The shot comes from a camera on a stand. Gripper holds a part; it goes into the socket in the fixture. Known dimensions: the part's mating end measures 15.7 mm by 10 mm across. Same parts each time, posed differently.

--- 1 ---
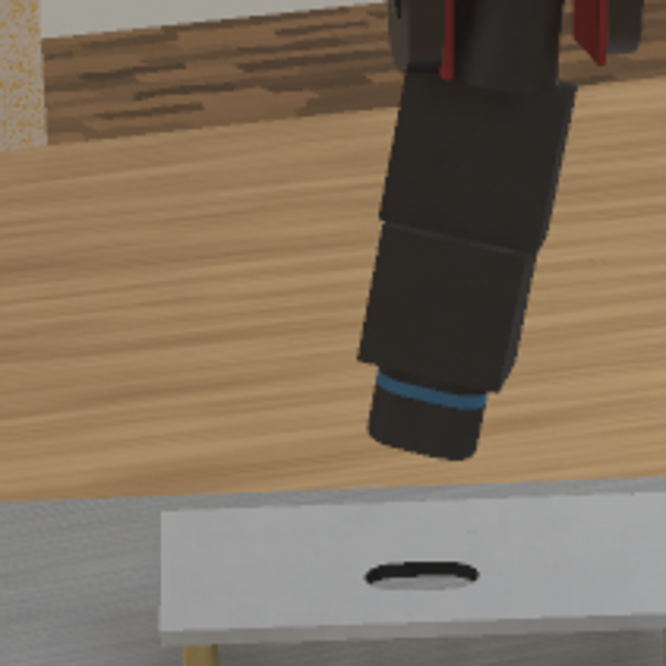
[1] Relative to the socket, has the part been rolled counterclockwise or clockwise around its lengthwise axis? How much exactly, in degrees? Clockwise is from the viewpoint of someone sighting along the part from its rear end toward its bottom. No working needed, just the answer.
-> 14° clockwise
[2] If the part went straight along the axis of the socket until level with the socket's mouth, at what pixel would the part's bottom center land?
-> (424,583)
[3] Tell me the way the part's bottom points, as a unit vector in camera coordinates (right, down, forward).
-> [-0.14, 0.94, 0.30]

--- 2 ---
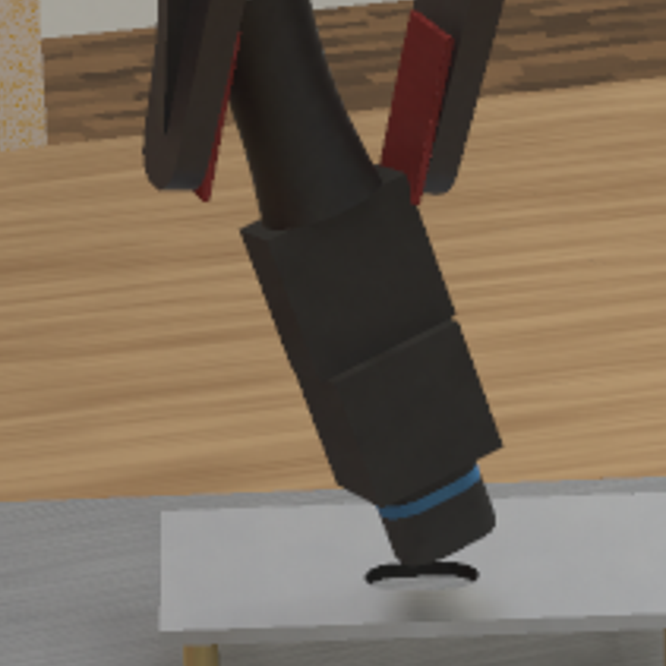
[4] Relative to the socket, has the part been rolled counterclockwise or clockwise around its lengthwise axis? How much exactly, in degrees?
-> 23° counterclockwise
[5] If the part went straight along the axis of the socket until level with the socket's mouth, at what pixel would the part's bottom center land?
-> (448,575)
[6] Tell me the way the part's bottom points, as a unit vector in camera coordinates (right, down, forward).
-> [0.36, 0.89, 0.27]

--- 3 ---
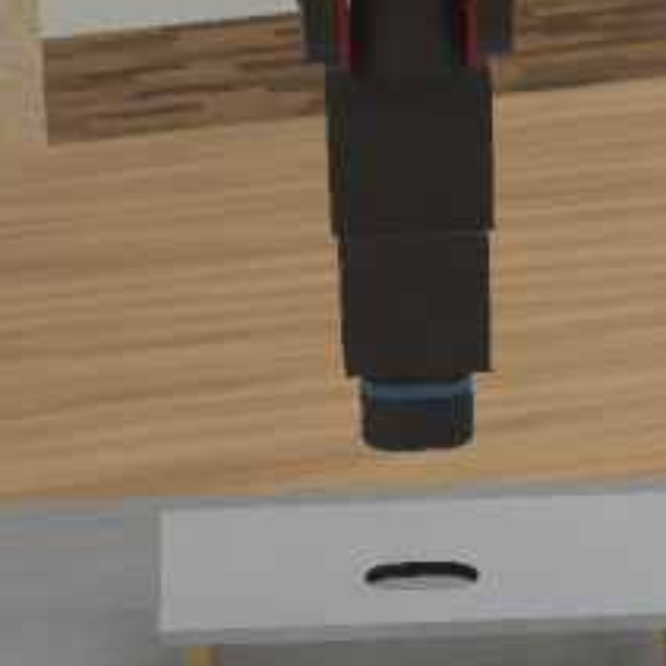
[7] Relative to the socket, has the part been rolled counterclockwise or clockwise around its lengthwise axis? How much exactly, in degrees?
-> 0°
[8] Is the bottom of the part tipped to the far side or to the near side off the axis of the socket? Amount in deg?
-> 0°
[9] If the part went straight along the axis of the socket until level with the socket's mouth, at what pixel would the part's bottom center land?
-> (421,576)
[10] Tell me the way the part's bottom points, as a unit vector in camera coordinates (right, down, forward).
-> [0.07, 0.96, 0.29]

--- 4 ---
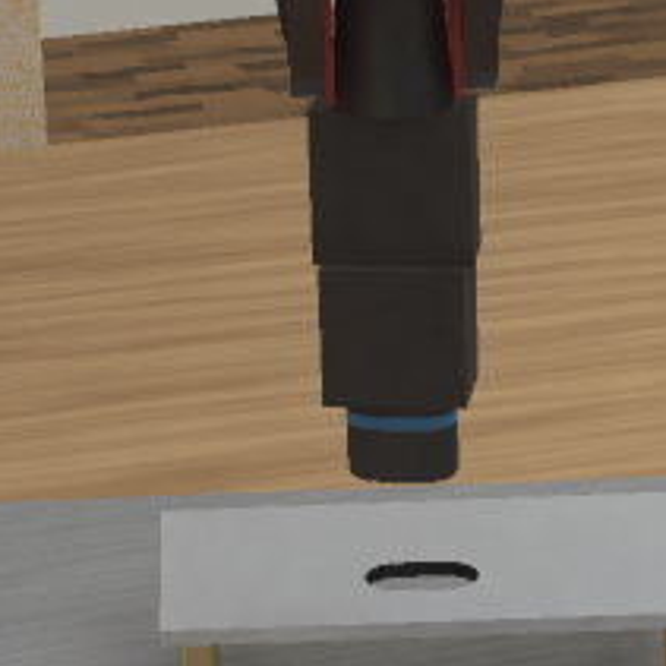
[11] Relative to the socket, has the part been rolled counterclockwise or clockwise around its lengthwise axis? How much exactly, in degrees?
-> 11° clockwise
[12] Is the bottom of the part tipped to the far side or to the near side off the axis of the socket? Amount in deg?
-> 0°
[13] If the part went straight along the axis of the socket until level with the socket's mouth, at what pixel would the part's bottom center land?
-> (406,577)
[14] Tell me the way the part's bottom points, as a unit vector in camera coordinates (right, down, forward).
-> [0.07, 0.96, 0.29]

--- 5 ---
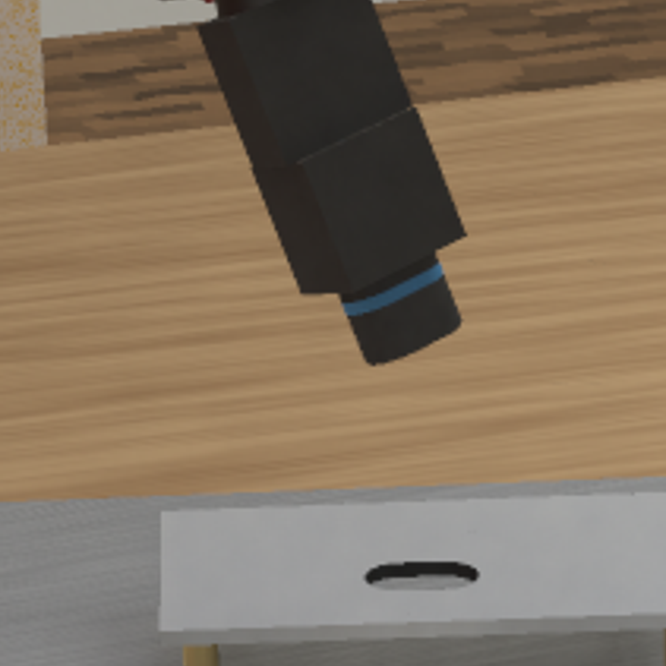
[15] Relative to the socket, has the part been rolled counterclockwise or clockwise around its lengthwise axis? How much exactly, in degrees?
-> 30° counterclockwise
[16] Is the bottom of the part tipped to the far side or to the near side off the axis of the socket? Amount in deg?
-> 7° to the near side
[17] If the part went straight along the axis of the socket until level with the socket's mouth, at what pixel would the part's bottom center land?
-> (420,553)
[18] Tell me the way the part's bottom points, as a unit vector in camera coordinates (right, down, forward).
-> [0.38, 0.92, 0.12]

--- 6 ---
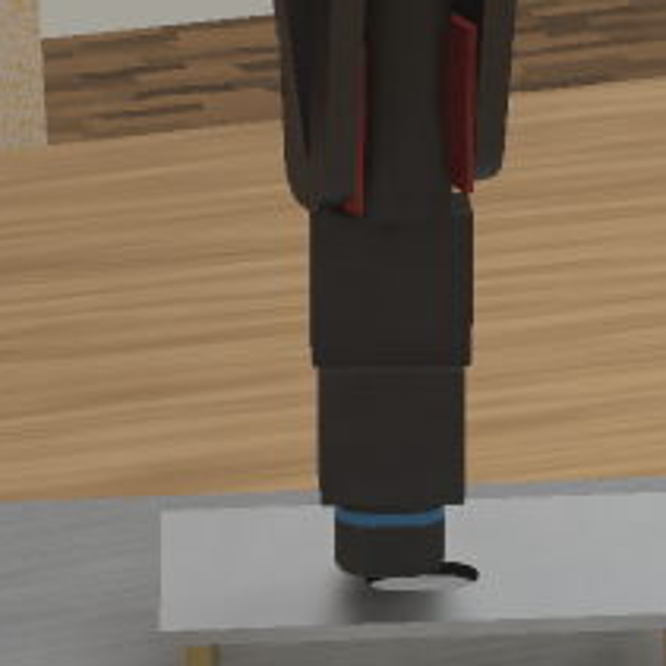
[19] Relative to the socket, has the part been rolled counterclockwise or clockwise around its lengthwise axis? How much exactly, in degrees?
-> 0°
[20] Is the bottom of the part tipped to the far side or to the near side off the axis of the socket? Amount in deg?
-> 1° to the far side
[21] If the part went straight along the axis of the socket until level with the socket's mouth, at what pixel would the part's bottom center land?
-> (389,572)
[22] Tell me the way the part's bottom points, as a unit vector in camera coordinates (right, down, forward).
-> [0.04, 0.95, 0.31]

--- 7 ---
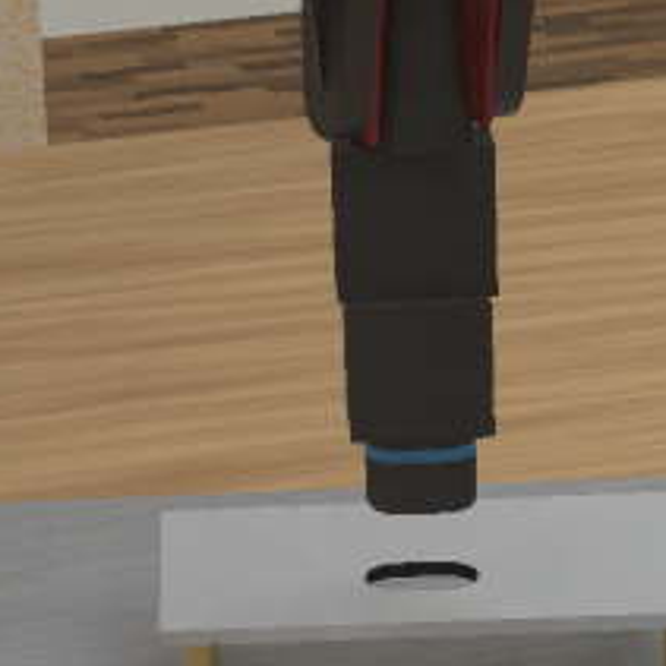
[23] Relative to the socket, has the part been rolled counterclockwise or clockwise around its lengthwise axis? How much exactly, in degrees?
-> 0°
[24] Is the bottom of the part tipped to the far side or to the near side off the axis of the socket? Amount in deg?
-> 0°
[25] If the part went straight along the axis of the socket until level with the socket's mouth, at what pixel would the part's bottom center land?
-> (423,568)
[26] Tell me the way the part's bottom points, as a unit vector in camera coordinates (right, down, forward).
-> [0.07, 0.96, 0.29]

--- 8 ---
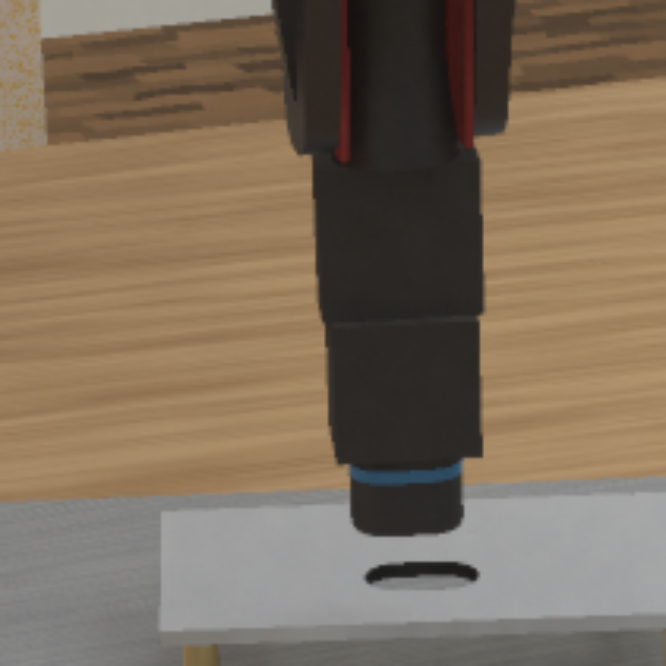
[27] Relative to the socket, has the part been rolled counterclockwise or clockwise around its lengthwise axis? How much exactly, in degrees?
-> 2° counterclockwise
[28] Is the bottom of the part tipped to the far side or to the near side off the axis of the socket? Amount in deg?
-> 0°
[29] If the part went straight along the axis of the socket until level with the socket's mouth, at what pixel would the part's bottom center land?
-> (409,592)
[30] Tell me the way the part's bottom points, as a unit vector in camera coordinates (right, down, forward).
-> [0.07, 0.96, 0.29]
